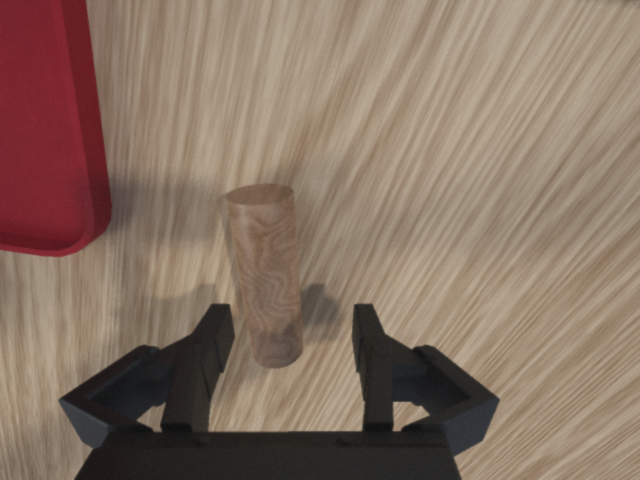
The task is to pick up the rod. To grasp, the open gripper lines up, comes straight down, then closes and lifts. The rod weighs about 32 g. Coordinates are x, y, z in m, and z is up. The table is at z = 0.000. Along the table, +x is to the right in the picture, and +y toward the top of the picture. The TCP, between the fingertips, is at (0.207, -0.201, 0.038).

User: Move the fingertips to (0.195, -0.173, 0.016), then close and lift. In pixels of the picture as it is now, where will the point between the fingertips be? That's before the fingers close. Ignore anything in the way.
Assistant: (266, 236)

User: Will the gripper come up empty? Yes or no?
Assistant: No
